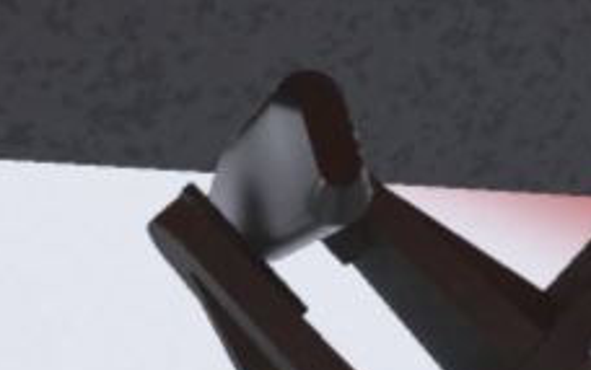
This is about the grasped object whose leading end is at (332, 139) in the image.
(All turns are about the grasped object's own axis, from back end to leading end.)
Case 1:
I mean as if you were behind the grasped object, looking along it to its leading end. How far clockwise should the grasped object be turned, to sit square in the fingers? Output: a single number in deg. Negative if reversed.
+26
